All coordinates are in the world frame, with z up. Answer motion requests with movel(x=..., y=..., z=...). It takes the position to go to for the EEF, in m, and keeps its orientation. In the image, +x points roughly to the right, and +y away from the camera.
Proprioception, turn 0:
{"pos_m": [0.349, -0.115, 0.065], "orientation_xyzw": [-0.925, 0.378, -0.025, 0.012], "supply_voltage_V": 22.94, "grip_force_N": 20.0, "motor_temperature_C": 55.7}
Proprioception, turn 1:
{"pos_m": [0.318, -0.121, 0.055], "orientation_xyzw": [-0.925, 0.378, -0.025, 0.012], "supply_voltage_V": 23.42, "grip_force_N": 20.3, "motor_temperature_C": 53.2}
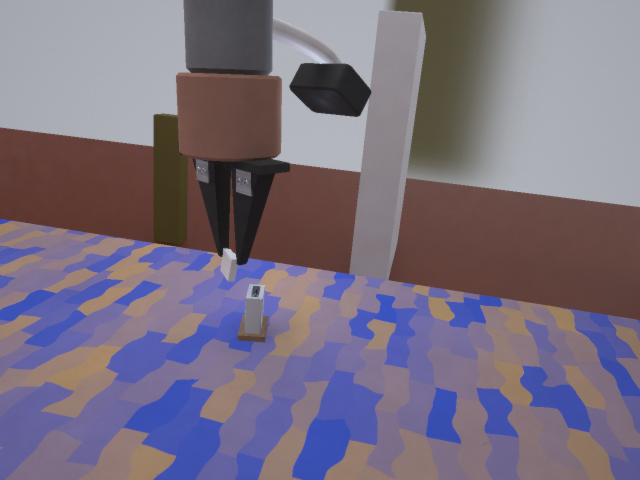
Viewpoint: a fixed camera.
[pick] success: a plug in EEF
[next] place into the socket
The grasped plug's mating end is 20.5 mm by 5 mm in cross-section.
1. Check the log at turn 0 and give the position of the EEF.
[0.349, -0.115, 0.065]
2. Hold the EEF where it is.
movel(x=0.318, y=-0.121, z=0.055)
